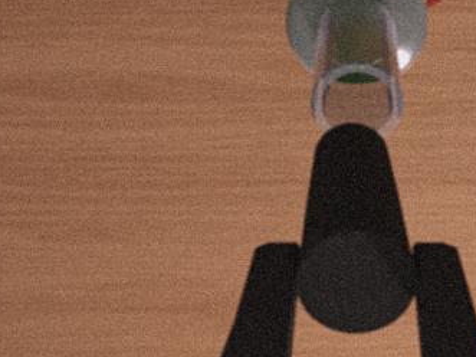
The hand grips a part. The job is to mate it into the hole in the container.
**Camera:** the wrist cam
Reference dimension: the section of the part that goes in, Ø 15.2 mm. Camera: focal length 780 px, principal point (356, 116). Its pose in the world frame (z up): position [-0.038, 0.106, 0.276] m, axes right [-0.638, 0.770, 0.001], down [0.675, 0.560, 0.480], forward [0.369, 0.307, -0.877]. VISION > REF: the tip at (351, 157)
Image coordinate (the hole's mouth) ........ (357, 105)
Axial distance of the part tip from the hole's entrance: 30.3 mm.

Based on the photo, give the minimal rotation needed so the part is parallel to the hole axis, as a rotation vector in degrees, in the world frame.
[-4, 6, 0]
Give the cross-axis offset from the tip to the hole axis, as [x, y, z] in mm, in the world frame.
[3.4, 4.2, 0.0]
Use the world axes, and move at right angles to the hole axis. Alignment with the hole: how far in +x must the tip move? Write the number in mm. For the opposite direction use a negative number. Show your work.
Move right ≈ 1.1 mm, along [-0.64, 0.77, 0.00]
Move away from the camera ≈ 5.3 mm, along [0.77, 0.64, 0.00]
x: 1.1 × -0.64 + 5.3 × 0.77 = 3.4 mm
Final answer: 3.4
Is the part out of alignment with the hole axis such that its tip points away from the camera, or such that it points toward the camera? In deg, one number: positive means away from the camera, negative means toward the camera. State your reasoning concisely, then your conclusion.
Tip at (351, 157)
30 mm back along its center line: (354, 243)
If it were straight, that would be at (350, 264)
The difference has a component of 20.2 px toward the camera
At about 5.42 px/mm, that's 20.2 / 5.42 = 3.7 mm
Its rear end leans asin(3.7 / 30) = 7° that way, so its tip points away from the camera
Final answer: 7
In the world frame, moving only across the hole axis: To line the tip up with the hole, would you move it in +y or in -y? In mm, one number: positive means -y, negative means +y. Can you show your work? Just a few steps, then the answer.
Move right ≈ 1.1 mm, along [-0.64, 0.77, 0.00]
Move away from the camera ≈ 5.3 mm, along [0.77, 0.64, 0.00]
y: 1.1 × 0.77 + 5.3 × 0.64 = 4.2 mm
Final answer: -4.2
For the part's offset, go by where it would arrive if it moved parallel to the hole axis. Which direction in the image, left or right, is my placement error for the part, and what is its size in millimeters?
Left, 1.1 mm
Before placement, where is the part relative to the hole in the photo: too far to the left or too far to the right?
It's too far to the left.
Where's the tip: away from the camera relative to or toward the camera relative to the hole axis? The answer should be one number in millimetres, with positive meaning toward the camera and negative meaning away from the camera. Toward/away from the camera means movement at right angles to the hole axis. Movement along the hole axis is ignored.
5.3
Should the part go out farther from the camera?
Yes
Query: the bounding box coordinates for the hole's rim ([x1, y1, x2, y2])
[321, 72, 393, 136]
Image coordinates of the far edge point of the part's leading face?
(351, 190)
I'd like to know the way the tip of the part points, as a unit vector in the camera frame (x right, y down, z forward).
[-0.02, -0.37, 0.93]
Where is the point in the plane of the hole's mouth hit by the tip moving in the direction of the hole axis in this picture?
(352, 83)
